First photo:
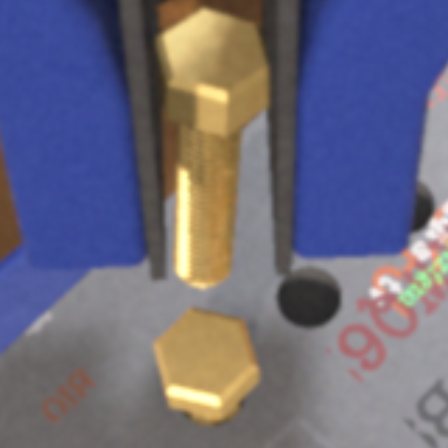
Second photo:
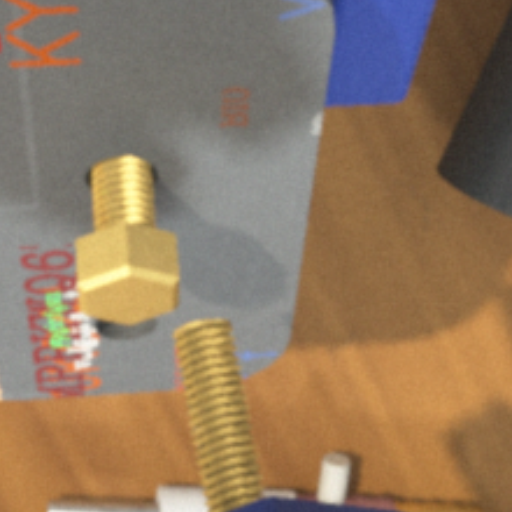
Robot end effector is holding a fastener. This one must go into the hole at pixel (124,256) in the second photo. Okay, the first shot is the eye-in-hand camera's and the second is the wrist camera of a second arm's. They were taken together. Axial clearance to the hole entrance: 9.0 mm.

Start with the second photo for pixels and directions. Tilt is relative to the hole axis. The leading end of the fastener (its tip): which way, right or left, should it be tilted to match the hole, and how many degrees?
Right, 6°
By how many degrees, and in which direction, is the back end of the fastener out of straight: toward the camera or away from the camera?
13°, away from the camera
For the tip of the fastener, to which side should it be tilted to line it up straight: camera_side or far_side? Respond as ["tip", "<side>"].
["tip", "far_side"]
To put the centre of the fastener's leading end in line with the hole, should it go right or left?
left
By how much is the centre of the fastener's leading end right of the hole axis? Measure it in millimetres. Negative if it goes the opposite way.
4.9
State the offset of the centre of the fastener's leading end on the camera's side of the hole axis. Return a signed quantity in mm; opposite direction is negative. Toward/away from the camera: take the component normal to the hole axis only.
5.4
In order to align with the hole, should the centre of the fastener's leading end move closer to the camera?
no
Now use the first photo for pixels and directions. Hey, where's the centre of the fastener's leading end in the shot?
[203, 264]
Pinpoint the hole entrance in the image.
[309, 297]
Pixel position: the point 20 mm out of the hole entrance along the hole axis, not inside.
[311, 191]
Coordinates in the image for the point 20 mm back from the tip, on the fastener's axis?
[213, 75]
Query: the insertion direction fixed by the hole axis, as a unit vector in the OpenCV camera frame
[-0.06, 0.36, 0.93]
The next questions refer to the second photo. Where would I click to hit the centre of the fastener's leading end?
[202, 327]
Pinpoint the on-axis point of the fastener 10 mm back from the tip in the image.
[231, 481]
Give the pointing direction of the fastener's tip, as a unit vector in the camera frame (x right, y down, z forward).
[-0.19, -0.90, 0.38]
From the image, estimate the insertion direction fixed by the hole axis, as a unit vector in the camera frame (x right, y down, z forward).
[-0.09, -0.81, 0.59]
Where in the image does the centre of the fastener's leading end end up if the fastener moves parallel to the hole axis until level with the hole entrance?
[191, 209]
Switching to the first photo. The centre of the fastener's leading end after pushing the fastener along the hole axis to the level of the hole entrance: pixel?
[208, 308]
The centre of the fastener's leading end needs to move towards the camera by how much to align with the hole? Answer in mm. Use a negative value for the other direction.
-0.4
